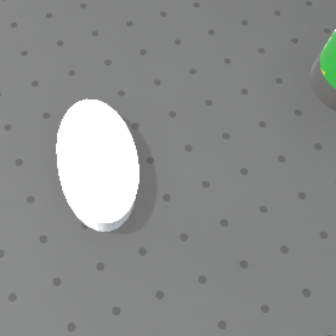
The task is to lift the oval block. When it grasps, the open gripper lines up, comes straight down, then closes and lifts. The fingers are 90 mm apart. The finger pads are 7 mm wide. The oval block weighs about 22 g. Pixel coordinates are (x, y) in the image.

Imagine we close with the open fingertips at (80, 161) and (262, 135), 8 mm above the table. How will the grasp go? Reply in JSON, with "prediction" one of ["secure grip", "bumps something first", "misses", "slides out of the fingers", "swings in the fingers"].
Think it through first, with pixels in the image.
Way in: a finger hits the oval block at (72, 164).
Answer: {"prediction": "bumps something first"}
